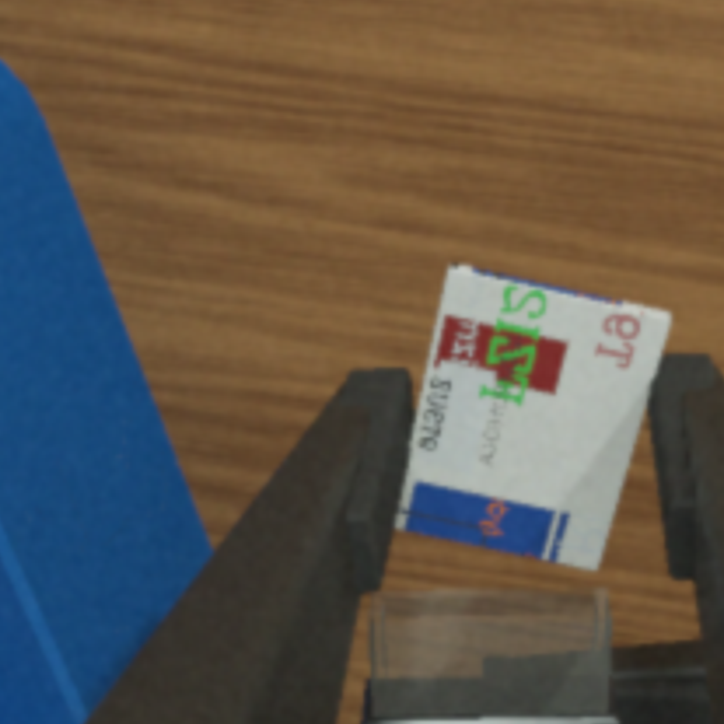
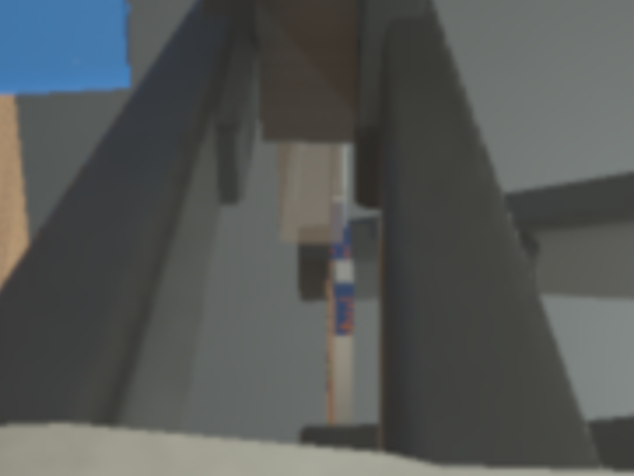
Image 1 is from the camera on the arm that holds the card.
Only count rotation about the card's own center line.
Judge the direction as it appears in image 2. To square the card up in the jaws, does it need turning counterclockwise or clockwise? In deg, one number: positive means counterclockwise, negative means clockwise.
0.3
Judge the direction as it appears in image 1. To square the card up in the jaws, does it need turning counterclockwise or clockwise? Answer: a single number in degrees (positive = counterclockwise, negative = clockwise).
-0.3
